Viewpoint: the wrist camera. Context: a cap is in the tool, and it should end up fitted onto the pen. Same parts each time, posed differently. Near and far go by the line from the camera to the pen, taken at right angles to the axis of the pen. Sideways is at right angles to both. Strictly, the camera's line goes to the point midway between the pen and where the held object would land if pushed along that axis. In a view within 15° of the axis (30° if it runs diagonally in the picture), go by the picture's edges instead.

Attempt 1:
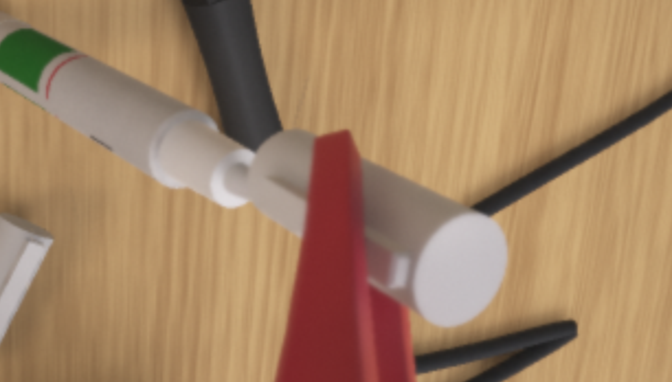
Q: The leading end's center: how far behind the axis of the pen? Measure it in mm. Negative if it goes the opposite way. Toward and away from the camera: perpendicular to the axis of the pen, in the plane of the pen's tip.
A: -2.2

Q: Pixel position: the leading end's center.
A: x=288, y=173

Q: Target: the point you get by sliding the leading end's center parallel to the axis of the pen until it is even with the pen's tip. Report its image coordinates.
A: x=278, y=168

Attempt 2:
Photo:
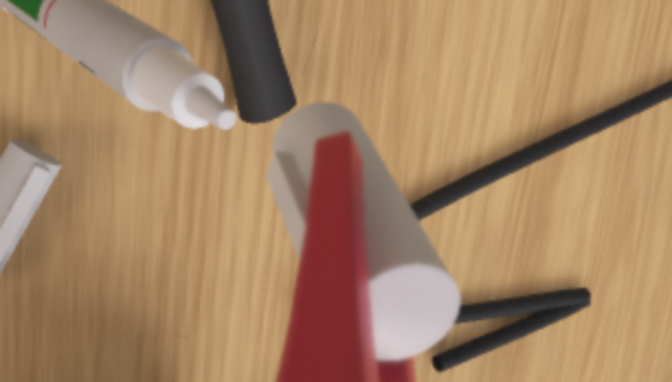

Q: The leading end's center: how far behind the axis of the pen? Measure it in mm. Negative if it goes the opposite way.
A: +1.7

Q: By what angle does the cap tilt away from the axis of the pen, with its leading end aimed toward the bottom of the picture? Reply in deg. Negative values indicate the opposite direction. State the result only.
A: -17

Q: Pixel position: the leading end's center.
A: x=317, y=142

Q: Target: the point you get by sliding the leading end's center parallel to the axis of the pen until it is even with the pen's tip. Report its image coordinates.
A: x=250, y=101

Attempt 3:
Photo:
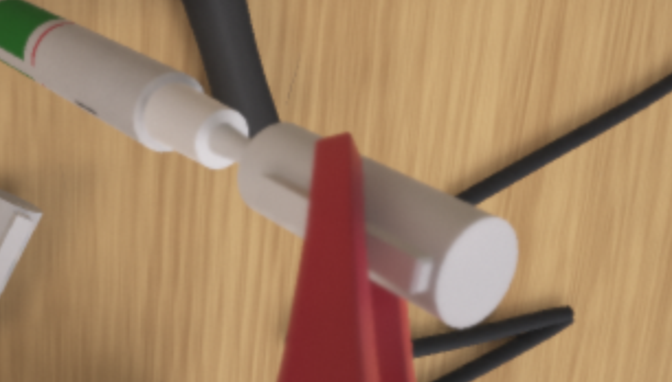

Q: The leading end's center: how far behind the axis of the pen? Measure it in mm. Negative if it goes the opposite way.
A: 0.0

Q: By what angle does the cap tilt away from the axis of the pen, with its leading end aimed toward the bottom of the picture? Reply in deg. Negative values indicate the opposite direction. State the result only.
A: 0

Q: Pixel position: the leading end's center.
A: x=275, y=167

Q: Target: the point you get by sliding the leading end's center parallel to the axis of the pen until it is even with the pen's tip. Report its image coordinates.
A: x=259, y=158

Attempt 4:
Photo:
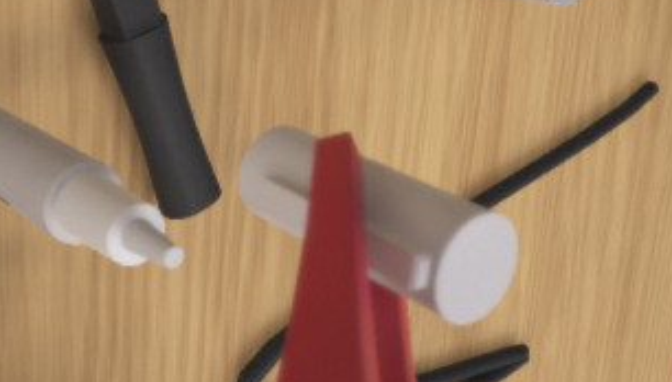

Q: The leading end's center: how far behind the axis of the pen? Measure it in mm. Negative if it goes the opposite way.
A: +6.0

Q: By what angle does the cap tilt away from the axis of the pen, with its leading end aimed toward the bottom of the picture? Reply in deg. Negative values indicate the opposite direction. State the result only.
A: -2

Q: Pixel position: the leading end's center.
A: x=276, y=170

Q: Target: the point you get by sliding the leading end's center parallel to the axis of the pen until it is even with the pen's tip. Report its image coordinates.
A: x=261, y=164

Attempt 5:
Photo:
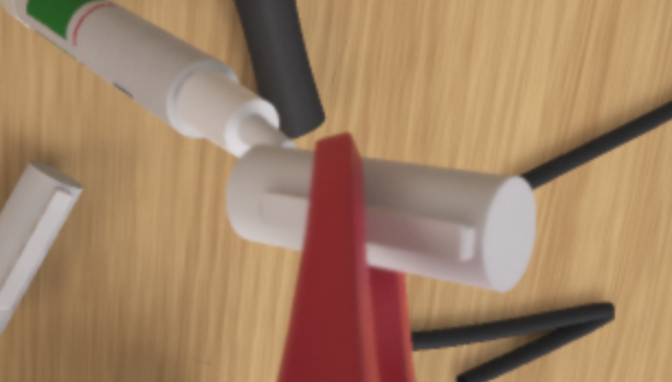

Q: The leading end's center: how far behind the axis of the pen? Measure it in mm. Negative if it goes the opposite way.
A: -3.1

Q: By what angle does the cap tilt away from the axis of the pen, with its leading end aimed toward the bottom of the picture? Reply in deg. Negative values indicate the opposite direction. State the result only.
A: +19

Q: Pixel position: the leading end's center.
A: x=257, y=191

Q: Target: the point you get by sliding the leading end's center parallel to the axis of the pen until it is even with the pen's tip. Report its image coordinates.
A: x=245, y=183
